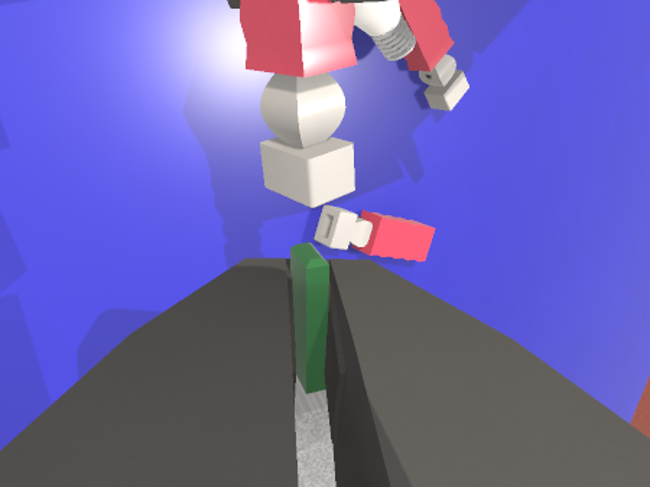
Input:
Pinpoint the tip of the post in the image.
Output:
(309, 250)
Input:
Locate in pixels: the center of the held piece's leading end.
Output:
(308, 189)
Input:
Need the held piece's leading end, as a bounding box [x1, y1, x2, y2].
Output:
[263, 172, 356, 209]
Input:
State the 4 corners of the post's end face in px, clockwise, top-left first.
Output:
(297, 243), (308, 242), (321, 257), (310, 259)
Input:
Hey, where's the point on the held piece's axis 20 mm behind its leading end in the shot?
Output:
(299, 73)
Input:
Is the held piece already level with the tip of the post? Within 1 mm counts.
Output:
No
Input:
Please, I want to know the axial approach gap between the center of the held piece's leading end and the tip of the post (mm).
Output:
7
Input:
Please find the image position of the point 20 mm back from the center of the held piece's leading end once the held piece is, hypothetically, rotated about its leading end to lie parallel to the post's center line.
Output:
(309, 72)
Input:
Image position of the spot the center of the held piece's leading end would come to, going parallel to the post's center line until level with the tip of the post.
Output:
(308, 227)
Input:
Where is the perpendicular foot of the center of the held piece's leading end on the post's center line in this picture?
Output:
(309, 209)
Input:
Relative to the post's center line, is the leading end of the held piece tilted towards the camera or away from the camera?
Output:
Away
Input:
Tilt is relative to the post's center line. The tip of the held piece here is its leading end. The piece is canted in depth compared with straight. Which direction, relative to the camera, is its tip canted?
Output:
Away from the camera
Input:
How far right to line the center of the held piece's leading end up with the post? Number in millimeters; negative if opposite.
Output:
0
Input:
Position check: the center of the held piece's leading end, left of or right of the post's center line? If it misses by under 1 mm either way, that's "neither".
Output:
neither
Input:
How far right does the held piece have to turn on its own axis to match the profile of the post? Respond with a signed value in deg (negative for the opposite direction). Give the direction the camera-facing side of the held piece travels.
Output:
-19
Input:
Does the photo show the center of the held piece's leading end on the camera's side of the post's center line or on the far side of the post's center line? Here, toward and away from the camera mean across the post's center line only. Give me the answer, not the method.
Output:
Far side
